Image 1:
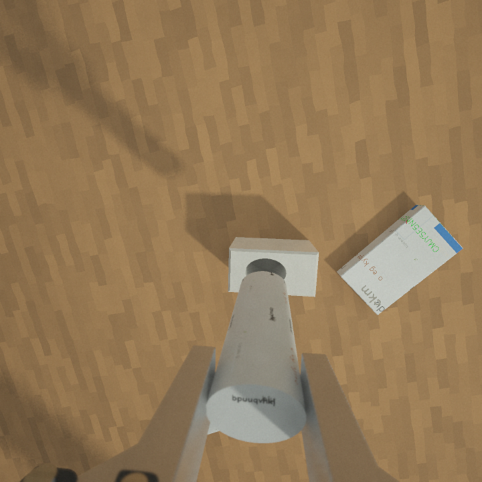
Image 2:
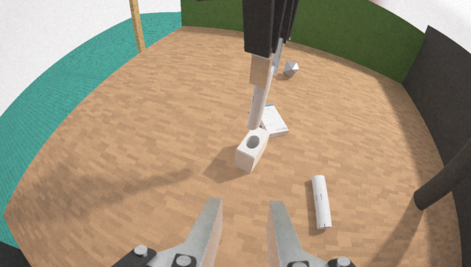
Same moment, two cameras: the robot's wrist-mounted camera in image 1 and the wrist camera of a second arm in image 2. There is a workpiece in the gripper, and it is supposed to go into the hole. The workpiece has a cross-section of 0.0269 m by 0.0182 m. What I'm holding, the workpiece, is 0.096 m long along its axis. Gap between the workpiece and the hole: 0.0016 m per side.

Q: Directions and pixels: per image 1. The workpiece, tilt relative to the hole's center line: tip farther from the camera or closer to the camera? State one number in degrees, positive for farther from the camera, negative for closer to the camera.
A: -1
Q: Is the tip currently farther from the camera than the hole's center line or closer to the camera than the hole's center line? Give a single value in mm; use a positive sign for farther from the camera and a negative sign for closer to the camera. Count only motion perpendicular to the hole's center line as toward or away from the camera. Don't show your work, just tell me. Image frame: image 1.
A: -4
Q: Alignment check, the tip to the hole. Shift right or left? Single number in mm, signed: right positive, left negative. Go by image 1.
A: 1
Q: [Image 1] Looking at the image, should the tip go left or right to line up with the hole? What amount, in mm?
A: Right, 1 mm
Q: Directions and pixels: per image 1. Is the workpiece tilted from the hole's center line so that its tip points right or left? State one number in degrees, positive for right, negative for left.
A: 1
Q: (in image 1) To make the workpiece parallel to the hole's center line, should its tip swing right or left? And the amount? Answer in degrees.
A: Left, 1°
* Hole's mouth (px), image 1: (265, 272)
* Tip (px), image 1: (263, 285)
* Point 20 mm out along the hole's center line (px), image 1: (265, 281)
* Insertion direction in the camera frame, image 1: [0.09, -0.18, 0.98]
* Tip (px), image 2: (253, 123)
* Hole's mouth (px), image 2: (252, 141)
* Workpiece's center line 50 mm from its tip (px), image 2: (259, 98)
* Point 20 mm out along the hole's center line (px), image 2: (254, 134)
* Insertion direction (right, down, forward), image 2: [-0.06, 0.65, 0.76]
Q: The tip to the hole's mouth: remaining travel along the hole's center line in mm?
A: Unclear at this size: about 32 to 55 mm. A closer look would settle it.
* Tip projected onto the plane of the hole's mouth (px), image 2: (250, 141)
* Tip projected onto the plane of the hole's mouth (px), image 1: (264, 266)
